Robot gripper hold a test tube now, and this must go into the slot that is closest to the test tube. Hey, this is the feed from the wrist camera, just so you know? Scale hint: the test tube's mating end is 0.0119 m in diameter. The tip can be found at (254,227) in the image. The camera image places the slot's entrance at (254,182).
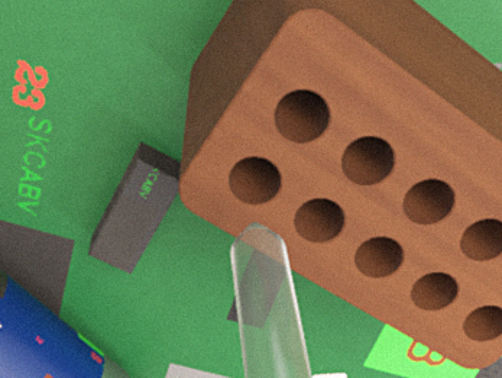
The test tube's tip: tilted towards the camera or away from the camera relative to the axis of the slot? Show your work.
If it were straight, the test tube would be seen about 32° from end-on
It's seen about 30° from end-on
Its back end leans 32 - 30 = 2° towards the camera, so its tip points away from the camera
Answer: away
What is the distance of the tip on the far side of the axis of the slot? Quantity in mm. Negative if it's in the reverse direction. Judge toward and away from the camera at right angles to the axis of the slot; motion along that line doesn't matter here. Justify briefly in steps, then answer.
Tip at (254,227), slot at (254,182)
Gap along the axis ≈ 19.8 mm
Pushed straight in, it lands at (254,182)
Its miss has a component of 0.4 px away from the camera
Scale that way ≈ 3.82 px/mm
Offset = 0.4 / 3.82 = 0.1 mm
Answer: 0.1
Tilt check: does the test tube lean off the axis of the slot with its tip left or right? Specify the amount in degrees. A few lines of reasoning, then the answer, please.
Tip at (254,227)
50 mm back along its center line: (276,366)
If it were straight, that would be at (255,376)
The difference has a component of 20.7 px right
At about 5.44 px/mm, that's 20.7 / 5.44 = 3.8 mm
Its back end leans asin(3.8 / 50) = 4° that way, so its tip points left
Answer: left, 4°
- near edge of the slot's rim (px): (254,157)
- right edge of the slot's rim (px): (281,182)
